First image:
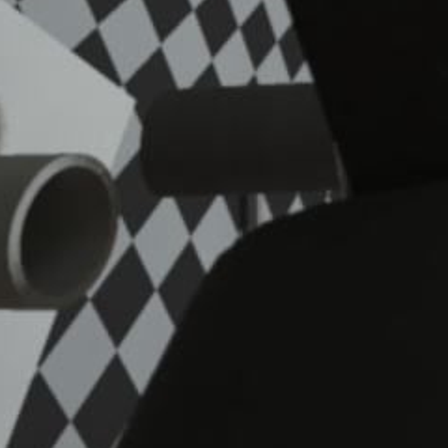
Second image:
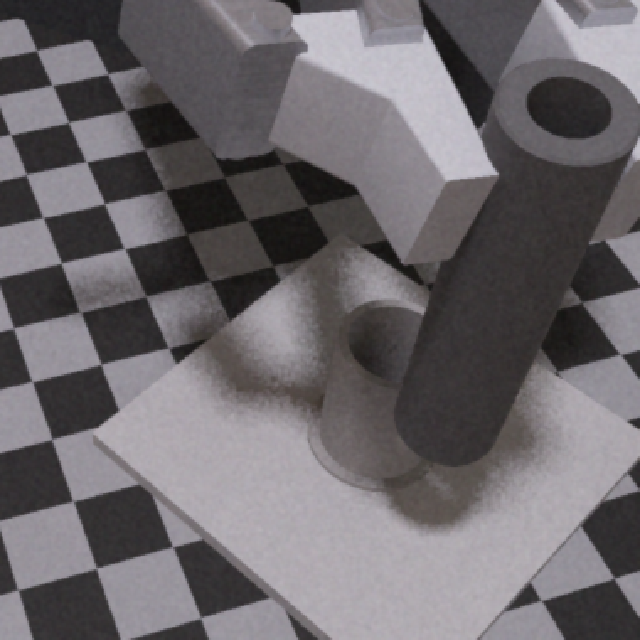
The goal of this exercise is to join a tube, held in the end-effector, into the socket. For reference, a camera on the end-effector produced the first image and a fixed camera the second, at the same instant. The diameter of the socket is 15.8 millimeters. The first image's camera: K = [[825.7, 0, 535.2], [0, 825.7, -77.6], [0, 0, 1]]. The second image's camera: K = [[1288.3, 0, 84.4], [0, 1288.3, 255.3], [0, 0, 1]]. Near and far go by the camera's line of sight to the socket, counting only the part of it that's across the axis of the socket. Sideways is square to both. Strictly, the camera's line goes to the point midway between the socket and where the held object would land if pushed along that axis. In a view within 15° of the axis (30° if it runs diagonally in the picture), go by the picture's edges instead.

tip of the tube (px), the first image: (168, 142)
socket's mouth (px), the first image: (68, 229)
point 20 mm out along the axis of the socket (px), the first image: (210, 229)
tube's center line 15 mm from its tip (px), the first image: (268, 138)
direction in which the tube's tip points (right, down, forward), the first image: [-1.00, 0.06, 0.07]
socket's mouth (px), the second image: (397, 343)
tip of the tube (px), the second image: (446, 419)
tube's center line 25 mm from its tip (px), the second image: (481, 330)
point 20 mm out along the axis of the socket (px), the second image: (419, 259)
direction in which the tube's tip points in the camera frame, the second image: [0.04, 0.58, 0.81]
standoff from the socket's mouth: 3.2 mm
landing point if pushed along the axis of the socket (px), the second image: (441, 431)
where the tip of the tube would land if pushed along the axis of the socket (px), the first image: (148, 143)
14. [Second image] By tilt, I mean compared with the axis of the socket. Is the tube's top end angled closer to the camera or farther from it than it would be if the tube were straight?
It's angled closer to the camera.
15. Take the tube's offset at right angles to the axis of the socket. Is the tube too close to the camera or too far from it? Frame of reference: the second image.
Too close
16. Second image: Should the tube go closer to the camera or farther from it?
Farther
